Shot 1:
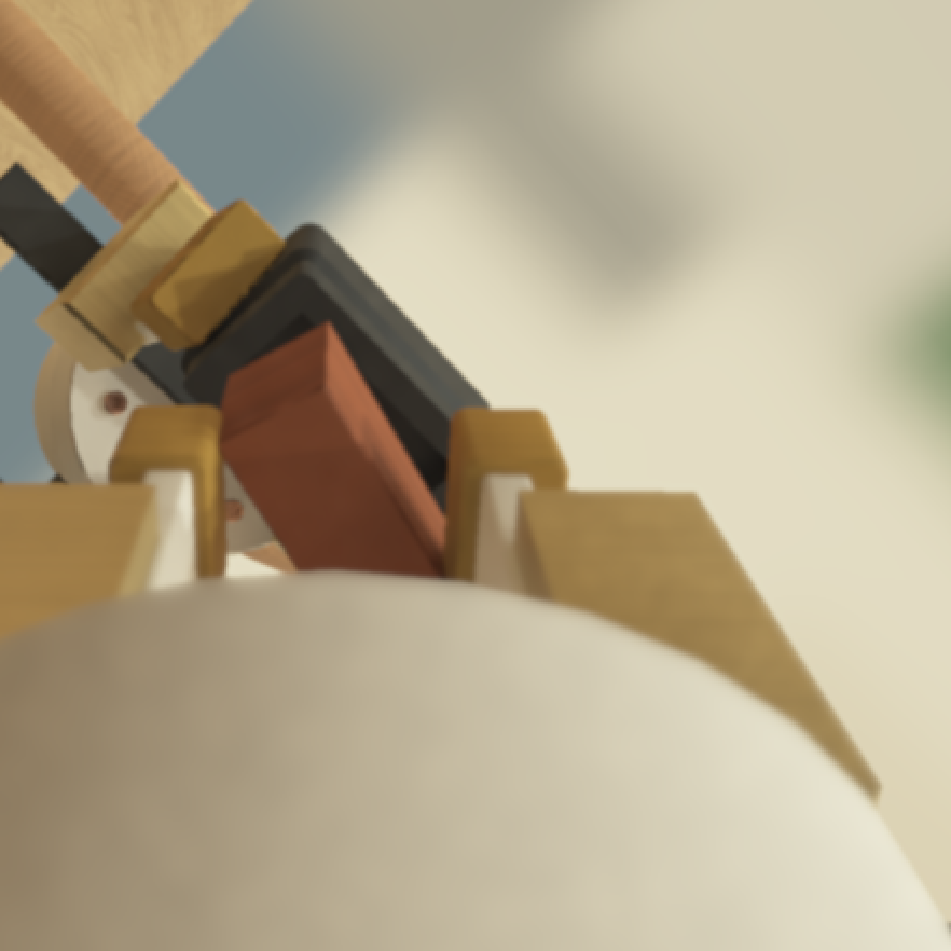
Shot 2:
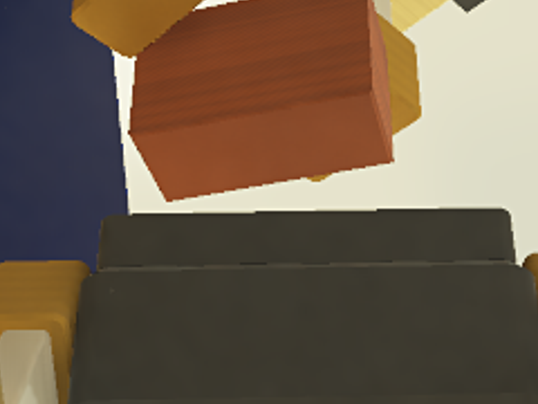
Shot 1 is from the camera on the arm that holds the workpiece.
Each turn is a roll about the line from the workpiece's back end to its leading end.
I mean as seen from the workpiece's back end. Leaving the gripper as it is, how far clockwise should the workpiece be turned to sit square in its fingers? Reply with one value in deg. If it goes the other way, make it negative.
30
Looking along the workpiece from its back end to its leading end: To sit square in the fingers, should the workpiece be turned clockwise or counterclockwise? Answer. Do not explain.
clockwise
